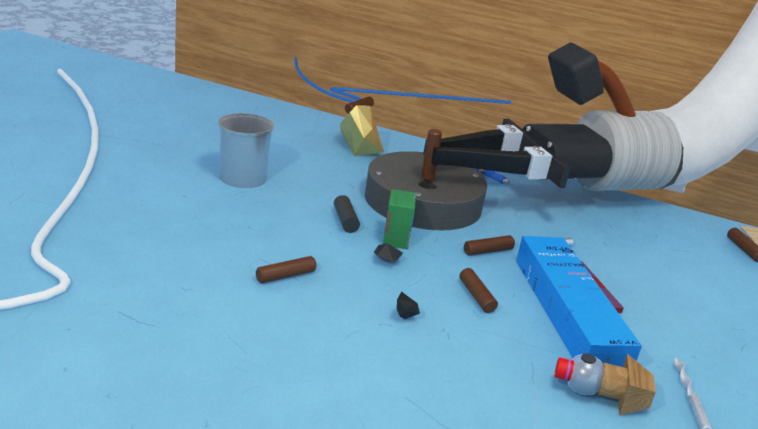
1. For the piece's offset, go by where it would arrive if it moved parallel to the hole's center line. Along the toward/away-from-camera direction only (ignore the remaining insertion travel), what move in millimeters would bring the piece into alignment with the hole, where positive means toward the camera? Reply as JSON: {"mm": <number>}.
{"mm": 7}

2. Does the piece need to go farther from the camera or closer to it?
Closer to the camera, by 7 mm.

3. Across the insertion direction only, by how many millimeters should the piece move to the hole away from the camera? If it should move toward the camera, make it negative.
-7 mm
